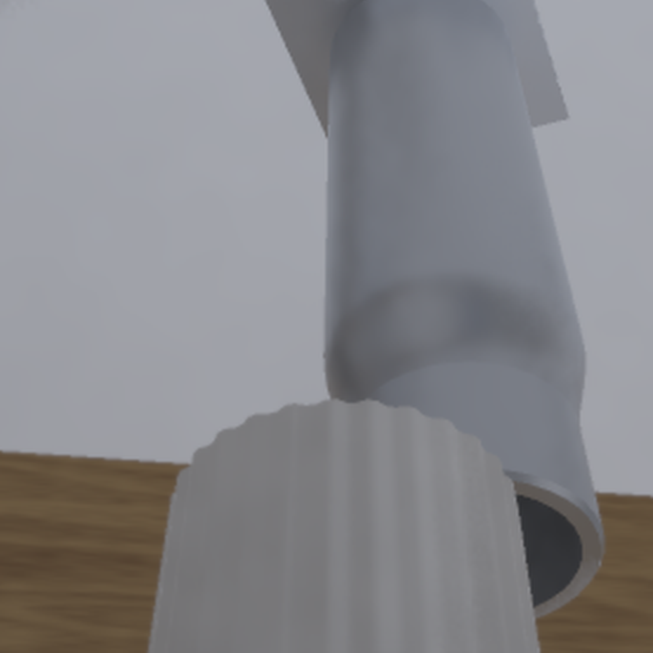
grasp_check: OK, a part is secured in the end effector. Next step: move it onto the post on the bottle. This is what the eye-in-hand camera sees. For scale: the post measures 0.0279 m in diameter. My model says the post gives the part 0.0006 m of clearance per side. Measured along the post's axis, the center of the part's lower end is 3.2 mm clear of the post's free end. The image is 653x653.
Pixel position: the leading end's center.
(344, 514)
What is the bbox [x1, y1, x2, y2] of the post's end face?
[350, 478, 600, 629]
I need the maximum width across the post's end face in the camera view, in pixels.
250
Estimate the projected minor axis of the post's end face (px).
150
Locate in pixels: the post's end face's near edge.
(474, 478)
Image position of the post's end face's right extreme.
(600, 553)
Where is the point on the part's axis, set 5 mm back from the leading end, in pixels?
(344, 574)
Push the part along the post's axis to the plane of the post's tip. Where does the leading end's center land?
(344, 478)
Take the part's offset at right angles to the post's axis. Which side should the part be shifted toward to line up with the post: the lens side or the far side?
the far side
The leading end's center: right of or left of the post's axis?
left
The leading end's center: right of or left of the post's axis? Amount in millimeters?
13.2 mm left
